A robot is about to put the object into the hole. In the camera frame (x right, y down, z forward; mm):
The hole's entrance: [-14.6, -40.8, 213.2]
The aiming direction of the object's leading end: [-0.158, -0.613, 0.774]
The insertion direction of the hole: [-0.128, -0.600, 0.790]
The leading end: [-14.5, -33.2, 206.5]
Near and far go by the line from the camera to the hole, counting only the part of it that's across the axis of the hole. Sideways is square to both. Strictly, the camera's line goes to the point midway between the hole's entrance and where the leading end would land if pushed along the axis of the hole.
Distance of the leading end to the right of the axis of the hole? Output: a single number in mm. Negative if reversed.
-1
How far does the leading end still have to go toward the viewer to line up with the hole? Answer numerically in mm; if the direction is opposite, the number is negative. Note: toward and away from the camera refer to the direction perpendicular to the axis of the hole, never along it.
+2
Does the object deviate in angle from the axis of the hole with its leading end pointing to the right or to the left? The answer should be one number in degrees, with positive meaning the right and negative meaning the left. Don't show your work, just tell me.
-2
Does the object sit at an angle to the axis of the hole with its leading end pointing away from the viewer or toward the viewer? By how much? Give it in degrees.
toward, 1°
